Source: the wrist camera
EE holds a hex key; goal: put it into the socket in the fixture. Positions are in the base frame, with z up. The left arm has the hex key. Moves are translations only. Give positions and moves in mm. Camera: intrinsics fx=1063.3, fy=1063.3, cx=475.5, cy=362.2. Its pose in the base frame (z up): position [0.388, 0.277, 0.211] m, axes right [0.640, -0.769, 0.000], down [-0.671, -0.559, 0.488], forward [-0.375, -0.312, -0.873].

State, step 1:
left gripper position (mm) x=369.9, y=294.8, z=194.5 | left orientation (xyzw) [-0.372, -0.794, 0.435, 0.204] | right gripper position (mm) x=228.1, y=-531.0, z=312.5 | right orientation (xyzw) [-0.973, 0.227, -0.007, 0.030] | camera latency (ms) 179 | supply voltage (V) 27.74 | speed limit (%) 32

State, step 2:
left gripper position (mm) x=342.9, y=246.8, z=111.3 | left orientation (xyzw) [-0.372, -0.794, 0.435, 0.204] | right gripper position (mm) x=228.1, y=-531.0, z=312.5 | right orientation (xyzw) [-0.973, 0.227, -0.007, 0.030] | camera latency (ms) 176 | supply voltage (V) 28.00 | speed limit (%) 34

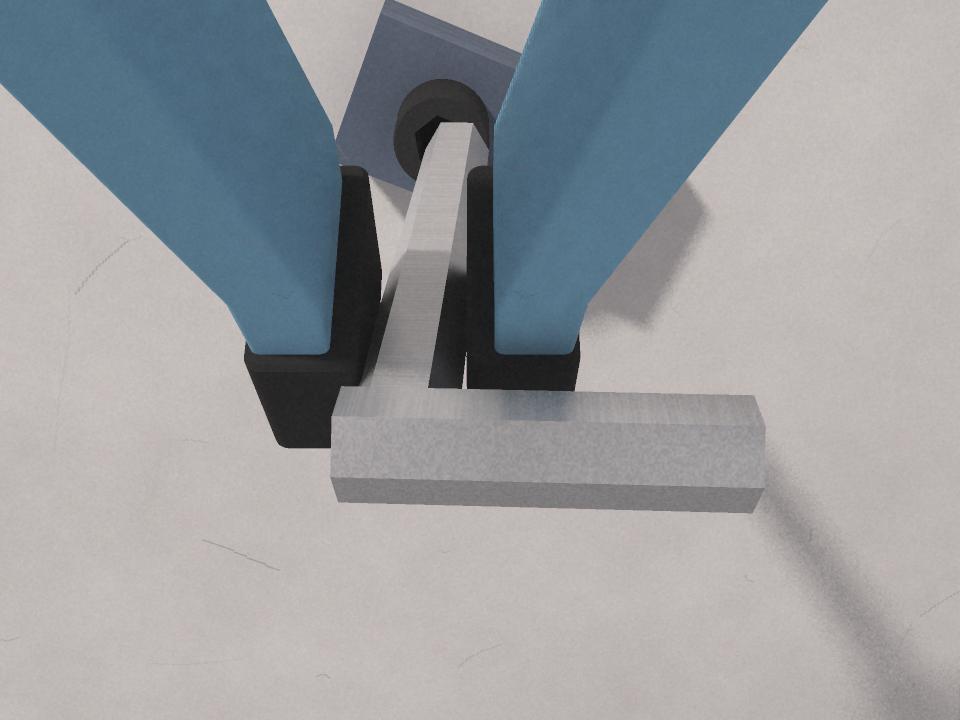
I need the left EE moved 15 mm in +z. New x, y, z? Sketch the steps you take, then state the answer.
Now at x=342.9, y=246.8, z=111.3
Move by x=0.0, y=0.0, z=15.0
x: 342.9 + 0.0 = 342.9
y: 246.8 + 0.0 = 246.8
z: 111.3 + 15.0 = 126.3
Answer: x=342.9, y=246.8, z=126.3

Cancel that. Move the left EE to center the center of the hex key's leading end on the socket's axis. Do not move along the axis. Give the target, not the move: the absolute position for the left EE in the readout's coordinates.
x=335.3, y=244.7, z=111.3
